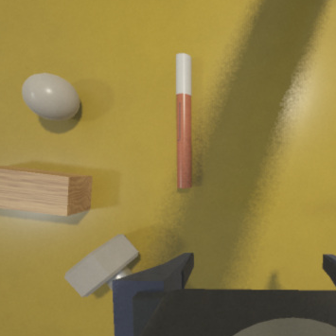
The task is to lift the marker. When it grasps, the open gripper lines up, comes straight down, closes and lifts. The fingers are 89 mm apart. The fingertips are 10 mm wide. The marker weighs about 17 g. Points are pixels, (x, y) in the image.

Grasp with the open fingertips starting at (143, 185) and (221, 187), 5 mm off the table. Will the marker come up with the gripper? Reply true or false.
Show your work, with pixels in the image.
Way in: clear.
The fingers overlap it by 11 mm from their tips.
Width at the pads: 15 mm
Once gripped, the pads press on it head-on.
Weight: about 17 g
Center of mass: (184, 123), 69 mm horizontally from the middle of where it's gripped
The pads can hold that.
Answer: true
